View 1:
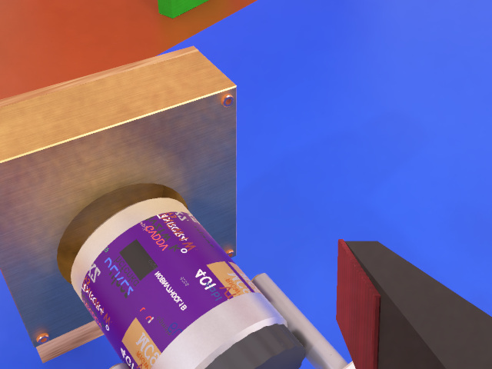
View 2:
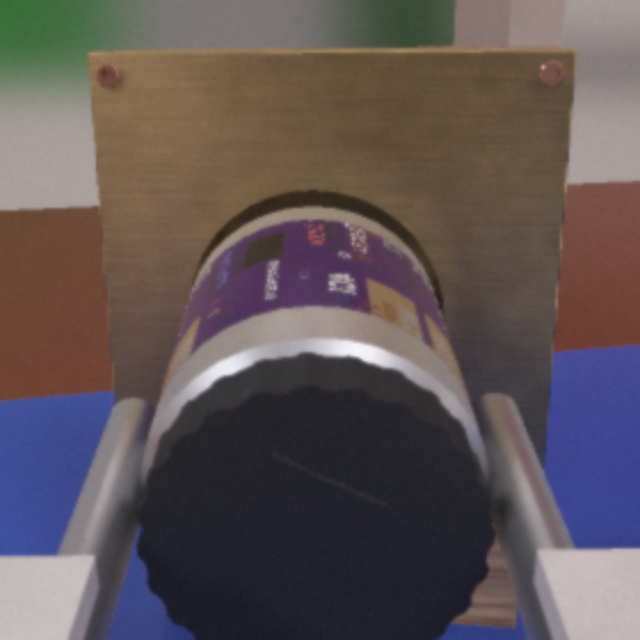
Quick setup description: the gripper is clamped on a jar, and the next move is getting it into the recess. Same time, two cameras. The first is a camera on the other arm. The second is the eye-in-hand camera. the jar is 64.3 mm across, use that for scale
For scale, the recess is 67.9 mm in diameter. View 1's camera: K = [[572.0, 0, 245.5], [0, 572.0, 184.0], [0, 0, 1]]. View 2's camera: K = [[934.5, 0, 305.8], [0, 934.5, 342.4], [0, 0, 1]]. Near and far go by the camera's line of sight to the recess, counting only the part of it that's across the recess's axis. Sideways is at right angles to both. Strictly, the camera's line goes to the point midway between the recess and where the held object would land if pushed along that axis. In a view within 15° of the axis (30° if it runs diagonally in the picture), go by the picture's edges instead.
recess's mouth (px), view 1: x=126, y=240
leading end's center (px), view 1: x=131, y=247
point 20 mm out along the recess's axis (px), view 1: x=143, y=267
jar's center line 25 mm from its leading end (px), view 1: x=159, y=283
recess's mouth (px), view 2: x=314, y=318
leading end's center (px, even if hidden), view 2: x=312, y=324
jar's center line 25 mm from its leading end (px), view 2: x=312, y=367
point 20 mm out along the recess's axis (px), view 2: x=305, y=342
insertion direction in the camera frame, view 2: [0.12, -0.31, 0.94]
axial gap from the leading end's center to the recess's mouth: 5.3 mm
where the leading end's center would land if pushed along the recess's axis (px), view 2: x=314, y=318
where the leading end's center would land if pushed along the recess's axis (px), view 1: x=126, y=239
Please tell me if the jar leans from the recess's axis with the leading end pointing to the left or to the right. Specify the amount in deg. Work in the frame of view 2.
9 degrees left
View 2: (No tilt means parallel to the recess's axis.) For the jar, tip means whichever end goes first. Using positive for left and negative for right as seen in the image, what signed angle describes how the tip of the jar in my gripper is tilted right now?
9°
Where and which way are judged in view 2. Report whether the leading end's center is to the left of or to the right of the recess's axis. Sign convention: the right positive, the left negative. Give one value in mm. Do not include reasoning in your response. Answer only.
0.0
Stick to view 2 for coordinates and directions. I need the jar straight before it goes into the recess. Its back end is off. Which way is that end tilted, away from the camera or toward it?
Away from the camera.
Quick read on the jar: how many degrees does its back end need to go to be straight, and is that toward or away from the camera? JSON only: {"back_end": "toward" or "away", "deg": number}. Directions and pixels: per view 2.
{"back_end": "toward", "deg": 4}
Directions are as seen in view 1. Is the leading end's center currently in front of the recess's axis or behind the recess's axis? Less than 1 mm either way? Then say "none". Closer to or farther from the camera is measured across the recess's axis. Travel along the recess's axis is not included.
none
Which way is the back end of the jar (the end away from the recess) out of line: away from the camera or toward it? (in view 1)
Away from the camera
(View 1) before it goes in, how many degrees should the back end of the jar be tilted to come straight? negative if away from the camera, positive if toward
+8°
